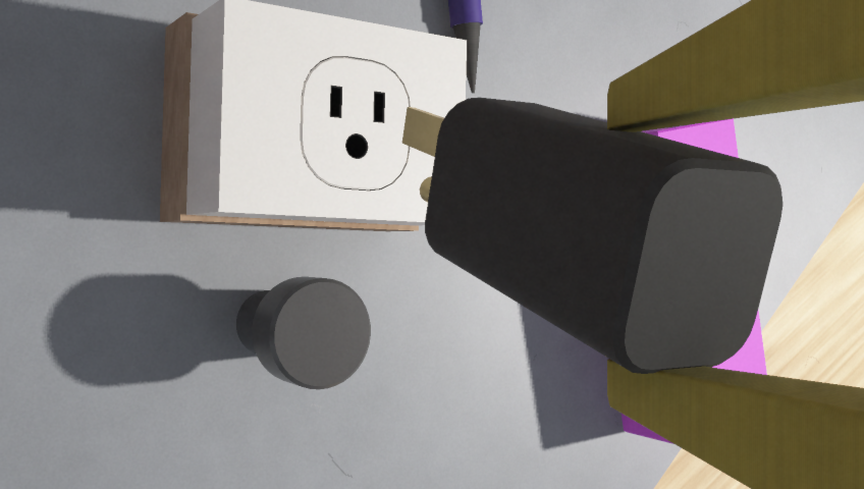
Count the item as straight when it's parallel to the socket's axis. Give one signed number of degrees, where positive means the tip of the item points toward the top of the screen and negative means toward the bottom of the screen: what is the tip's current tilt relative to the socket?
15.5
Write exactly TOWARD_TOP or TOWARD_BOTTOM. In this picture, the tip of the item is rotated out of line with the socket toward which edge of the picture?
TOWARD_TOP
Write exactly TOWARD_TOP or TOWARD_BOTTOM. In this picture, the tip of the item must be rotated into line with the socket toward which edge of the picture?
TOWARD_BOTTOM
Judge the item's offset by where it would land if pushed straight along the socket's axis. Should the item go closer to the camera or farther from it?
Farther
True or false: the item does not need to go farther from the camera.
False
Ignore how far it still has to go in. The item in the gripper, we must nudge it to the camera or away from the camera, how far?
Away from the camera, 26.8 mm.
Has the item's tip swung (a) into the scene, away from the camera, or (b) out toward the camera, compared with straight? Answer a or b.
a
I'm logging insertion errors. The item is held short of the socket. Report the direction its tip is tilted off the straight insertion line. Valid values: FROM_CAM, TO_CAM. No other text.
FROM_CAM
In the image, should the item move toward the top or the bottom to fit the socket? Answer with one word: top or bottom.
top
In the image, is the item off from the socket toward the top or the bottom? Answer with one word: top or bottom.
bottom
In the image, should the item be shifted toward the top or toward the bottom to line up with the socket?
Toward the top
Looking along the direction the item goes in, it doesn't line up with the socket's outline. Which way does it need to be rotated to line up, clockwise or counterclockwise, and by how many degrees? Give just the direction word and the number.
clockwise 1.7
